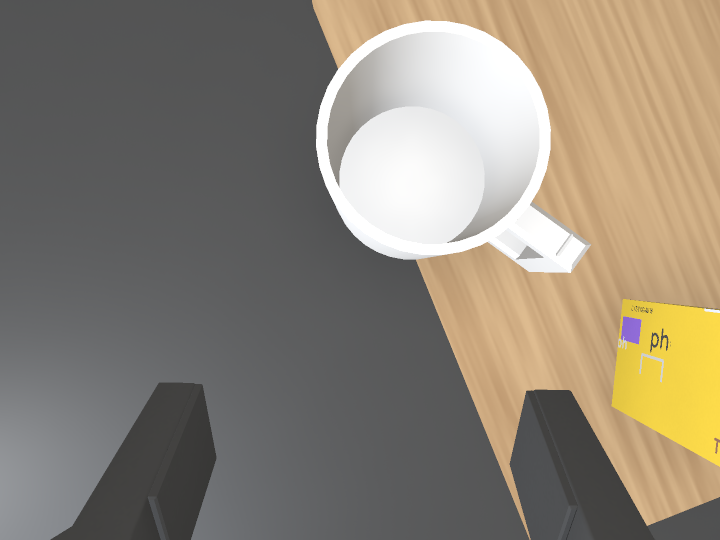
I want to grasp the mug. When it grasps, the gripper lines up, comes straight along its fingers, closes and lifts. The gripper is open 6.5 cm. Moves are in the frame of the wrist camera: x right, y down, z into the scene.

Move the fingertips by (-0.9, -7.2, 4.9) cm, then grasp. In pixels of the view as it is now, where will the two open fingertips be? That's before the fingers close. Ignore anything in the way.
(228, 140) and (440, 143)

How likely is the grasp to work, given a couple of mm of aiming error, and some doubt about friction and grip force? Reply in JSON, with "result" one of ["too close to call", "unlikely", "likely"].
{"result": "too close to call"}

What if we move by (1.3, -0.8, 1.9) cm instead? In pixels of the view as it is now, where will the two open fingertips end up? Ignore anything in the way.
(282, 369) and (545, 373)
